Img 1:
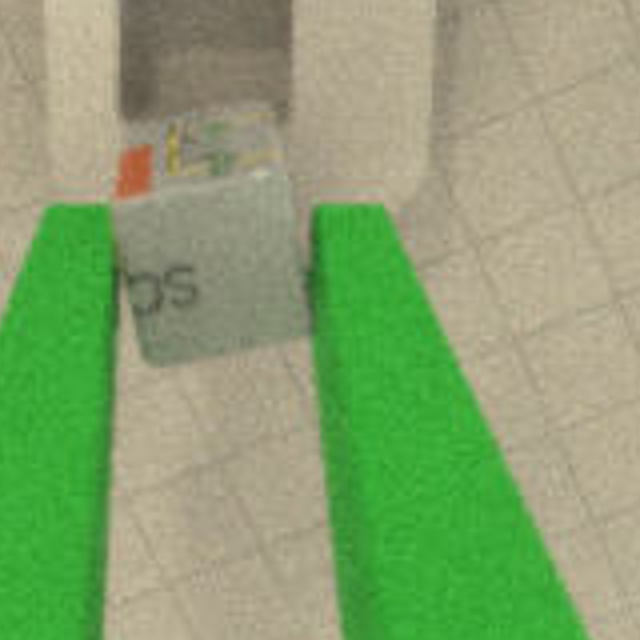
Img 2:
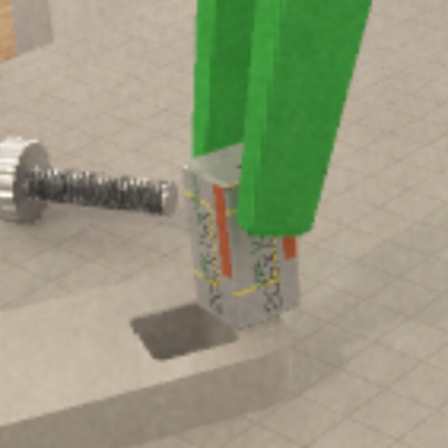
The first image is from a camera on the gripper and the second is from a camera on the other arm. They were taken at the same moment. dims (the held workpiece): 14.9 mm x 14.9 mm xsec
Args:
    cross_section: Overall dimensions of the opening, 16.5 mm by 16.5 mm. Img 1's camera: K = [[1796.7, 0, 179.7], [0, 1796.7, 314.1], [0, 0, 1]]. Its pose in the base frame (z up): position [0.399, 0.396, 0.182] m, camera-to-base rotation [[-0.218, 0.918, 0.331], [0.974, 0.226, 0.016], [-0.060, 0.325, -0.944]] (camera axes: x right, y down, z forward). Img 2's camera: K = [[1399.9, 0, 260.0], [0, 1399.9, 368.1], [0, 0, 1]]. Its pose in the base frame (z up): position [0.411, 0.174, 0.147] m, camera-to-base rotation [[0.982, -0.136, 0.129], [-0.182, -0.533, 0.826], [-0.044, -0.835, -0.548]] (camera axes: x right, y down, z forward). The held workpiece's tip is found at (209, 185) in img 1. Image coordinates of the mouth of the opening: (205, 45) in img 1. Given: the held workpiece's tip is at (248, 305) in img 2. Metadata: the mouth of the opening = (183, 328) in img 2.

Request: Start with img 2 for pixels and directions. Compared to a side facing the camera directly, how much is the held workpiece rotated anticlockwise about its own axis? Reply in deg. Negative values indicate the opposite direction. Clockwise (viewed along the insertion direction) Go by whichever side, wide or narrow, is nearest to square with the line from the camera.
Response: 32

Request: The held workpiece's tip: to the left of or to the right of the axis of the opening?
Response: right

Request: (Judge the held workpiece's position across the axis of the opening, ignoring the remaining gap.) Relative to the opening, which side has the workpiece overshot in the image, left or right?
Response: Right

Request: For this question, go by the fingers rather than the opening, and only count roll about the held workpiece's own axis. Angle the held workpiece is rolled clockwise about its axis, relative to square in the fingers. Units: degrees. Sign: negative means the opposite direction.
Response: -12

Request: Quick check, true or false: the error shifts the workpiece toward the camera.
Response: False

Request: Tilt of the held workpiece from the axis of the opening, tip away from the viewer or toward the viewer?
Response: toward

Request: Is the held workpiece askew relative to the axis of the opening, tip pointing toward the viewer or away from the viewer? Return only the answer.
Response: toward

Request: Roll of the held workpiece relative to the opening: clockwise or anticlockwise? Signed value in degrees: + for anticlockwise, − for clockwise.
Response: 12
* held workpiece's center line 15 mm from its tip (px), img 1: (211, 226)
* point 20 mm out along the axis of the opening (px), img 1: (193, 89)
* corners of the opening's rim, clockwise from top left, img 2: (127, 318), (208, 298), (241, 338), (156, 361)
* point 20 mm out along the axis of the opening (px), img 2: (175, 232)
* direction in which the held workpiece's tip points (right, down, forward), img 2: [0.08, 0.86, 0.50]
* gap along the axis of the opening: 1.0 mm
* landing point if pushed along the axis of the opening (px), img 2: (249, 310)
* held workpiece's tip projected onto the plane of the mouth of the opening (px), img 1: (209, 182)

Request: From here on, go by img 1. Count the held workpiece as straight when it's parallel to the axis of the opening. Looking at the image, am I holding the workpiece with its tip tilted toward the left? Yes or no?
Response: Yes

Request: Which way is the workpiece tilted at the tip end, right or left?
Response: Left
